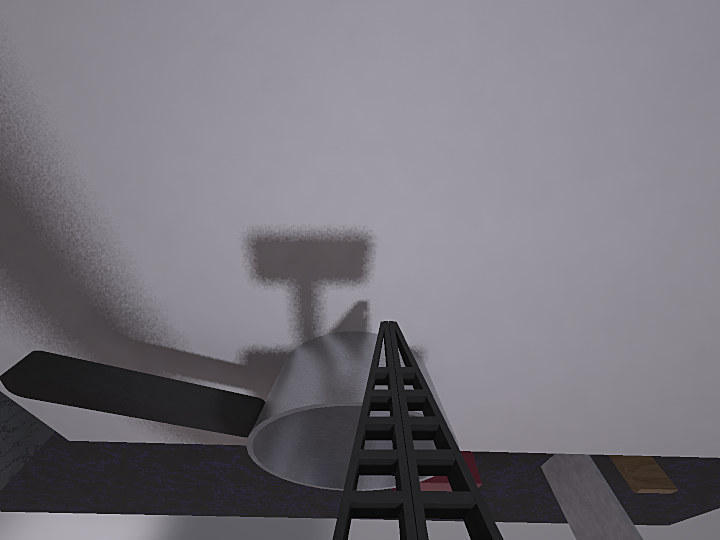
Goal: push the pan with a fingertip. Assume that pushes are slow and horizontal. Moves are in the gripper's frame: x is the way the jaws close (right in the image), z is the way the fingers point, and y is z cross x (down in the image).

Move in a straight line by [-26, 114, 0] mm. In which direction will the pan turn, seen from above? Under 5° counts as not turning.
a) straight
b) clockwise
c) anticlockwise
a

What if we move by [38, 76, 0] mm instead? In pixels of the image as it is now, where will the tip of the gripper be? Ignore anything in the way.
[449, 419]

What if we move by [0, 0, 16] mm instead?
[385, 298]

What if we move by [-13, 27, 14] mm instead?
[356, 342]

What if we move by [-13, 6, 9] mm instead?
[355, 318]
